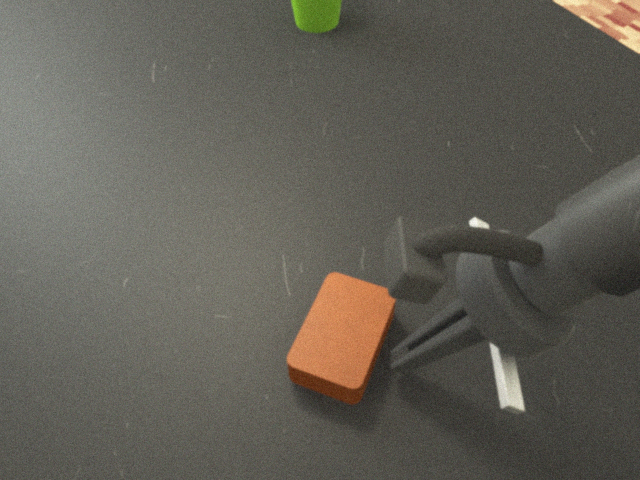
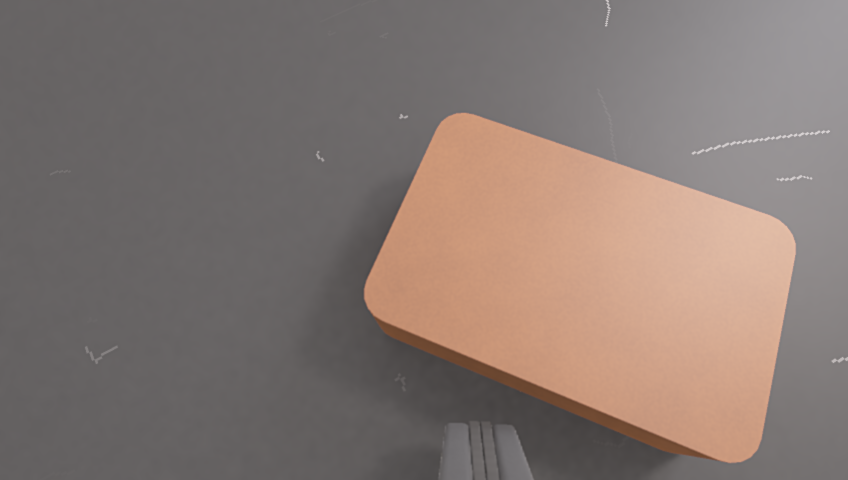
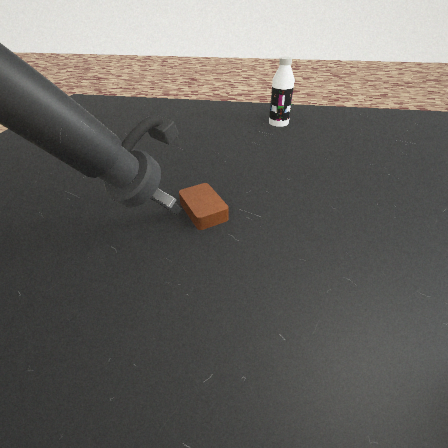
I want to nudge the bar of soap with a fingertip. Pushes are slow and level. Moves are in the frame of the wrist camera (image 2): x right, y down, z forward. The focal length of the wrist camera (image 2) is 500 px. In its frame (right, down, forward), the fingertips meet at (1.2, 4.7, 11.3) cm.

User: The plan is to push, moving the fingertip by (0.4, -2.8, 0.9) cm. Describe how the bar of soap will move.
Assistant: It slides, and turns clockwise by about 15° (seen from above).
